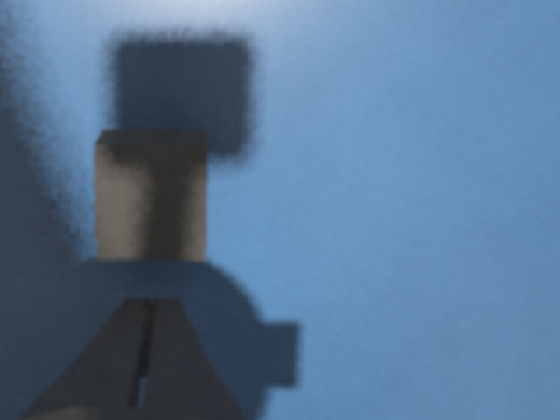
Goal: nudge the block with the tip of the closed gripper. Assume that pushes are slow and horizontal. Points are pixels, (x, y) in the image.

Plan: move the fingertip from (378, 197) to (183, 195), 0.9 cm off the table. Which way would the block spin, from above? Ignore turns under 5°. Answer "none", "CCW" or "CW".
none
